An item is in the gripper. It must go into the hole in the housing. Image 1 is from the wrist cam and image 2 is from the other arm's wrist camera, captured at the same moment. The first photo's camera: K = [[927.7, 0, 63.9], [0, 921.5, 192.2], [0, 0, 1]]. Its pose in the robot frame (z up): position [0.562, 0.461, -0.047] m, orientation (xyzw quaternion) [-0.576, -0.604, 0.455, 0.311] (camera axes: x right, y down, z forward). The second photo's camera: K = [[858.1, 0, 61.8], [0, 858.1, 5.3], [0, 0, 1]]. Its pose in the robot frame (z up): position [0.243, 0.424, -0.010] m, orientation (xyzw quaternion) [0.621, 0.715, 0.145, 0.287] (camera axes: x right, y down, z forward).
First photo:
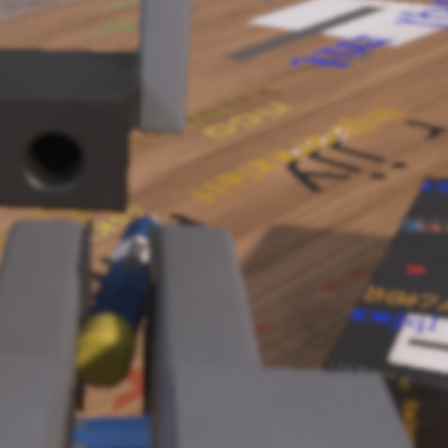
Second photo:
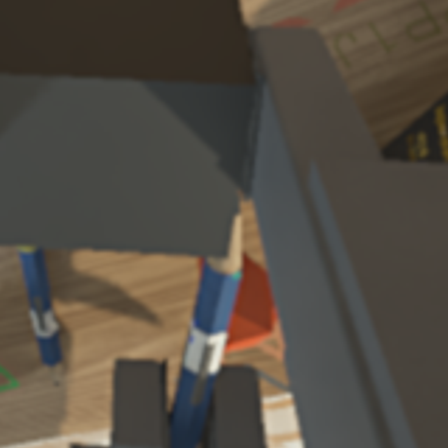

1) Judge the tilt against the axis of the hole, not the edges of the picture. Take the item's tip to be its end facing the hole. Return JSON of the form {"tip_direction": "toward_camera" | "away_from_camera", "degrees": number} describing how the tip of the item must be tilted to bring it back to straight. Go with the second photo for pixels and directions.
{"tip_direction": "toward_camera", "degrees": 10}
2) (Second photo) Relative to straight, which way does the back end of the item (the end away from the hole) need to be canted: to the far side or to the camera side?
Far side
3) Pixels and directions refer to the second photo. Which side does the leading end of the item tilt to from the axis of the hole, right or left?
Right
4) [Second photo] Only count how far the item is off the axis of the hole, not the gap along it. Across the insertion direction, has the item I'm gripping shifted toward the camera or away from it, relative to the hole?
It has shifted away from the camera.
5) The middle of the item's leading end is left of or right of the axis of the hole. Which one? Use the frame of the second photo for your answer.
Right
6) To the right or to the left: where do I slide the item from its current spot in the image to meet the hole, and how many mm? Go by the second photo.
To the left, 21.4 mm
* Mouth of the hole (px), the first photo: (53, 161)
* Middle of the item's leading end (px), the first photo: (151, 213)
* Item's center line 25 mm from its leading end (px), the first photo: (141, 243)
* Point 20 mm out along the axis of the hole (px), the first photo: (44, 194)
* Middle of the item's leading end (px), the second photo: (239, 195)
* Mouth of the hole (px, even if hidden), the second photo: (129, 192)
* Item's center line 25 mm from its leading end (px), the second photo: (216, 289)
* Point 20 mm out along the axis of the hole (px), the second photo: (125, 261)
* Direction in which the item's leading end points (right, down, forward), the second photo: [0.11, -0.90, -0.41]
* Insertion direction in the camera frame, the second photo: [0.00, -0.83, -0.55]
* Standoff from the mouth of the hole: 7.8 mm
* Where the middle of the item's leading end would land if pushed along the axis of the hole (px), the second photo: (243, 167)
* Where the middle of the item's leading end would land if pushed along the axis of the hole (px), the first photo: (151, 199)
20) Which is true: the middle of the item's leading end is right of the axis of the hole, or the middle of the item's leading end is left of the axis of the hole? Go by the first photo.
Right
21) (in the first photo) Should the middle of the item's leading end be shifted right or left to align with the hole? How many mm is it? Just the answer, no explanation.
23.2 mm left
